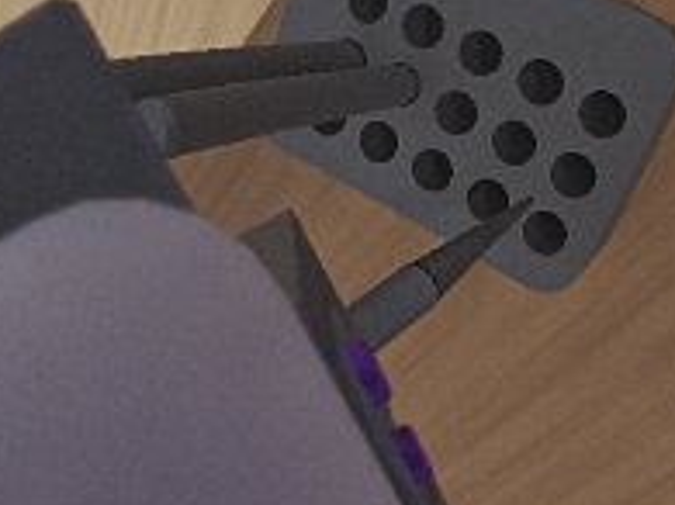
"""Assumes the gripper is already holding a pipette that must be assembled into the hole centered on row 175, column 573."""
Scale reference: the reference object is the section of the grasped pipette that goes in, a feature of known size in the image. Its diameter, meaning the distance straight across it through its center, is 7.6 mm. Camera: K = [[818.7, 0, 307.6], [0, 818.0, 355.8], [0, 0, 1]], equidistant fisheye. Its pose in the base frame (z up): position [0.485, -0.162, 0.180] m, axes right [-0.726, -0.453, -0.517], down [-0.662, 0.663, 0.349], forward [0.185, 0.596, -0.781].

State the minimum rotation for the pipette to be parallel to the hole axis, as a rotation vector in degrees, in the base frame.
[29, -6, 0]

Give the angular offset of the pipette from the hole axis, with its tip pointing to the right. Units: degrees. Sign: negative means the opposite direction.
20

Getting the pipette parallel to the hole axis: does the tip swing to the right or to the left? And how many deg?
Left, 20°

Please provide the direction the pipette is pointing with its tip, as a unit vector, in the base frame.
[-0.10, -0.48, -0.87]

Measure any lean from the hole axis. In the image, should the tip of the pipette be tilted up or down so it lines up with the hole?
down

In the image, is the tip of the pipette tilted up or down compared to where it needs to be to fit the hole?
up

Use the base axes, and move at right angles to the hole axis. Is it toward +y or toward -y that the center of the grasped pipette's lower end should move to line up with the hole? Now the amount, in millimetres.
-y, 6 mm

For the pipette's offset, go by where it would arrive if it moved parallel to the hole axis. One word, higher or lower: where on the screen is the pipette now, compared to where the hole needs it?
lower

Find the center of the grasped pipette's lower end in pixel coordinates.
(531, 199)

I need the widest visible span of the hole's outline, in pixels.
48 px

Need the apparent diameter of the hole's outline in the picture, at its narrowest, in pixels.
45 px

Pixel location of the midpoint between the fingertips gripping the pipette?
(293, 371)

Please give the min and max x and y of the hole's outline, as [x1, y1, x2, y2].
[550, 151, 596, 198]

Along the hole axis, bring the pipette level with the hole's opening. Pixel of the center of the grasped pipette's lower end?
(545, 190)

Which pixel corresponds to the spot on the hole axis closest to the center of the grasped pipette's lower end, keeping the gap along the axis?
(560, 183)
